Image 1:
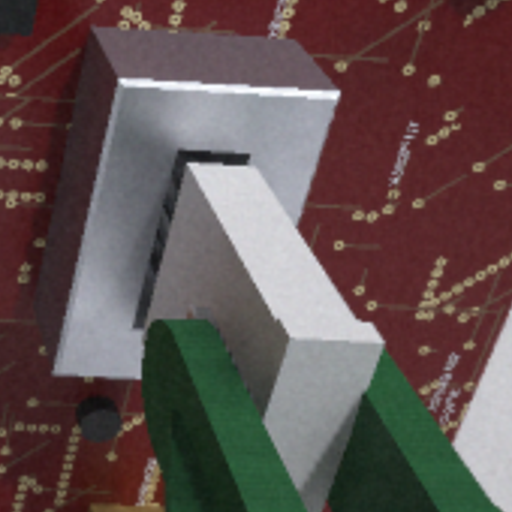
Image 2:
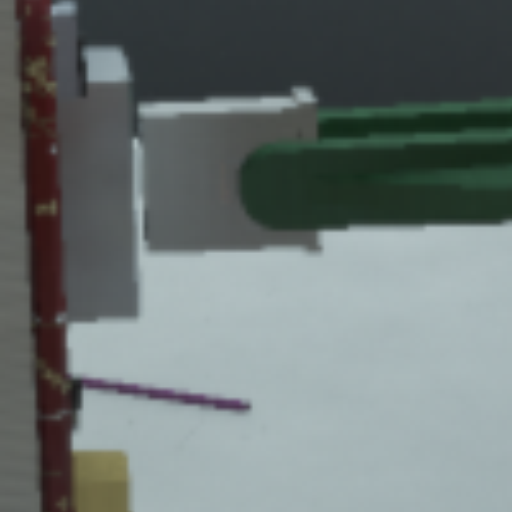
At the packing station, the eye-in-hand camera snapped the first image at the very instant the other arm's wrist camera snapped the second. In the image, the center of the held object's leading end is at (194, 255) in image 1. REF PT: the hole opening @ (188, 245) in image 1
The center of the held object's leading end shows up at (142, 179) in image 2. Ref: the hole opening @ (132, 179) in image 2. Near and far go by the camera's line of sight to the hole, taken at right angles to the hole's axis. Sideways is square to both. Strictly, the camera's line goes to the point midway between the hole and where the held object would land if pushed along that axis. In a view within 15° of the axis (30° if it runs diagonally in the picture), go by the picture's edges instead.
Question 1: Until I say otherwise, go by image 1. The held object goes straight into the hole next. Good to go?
Yes. It's lined up and straight, so push it straight in.
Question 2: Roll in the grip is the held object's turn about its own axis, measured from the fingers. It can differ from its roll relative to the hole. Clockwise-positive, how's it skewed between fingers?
+4°
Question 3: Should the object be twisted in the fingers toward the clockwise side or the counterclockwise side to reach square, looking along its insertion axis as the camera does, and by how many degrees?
the counterclockwise side, 4 degrees
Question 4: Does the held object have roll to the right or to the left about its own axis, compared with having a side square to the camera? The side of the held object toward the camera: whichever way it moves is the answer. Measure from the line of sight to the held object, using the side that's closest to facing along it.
right
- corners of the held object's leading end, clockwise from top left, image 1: (185, 160), (254, 164), (203, 342), (140, 338)
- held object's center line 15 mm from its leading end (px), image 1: (260, 383)
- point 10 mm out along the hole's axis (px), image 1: (229, 325)
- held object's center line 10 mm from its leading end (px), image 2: (221, 175)
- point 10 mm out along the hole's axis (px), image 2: (210, 176)
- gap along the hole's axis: 1.3 mm
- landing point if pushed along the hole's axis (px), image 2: (131, 179)
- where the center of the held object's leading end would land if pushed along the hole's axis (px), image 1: (190, 245)
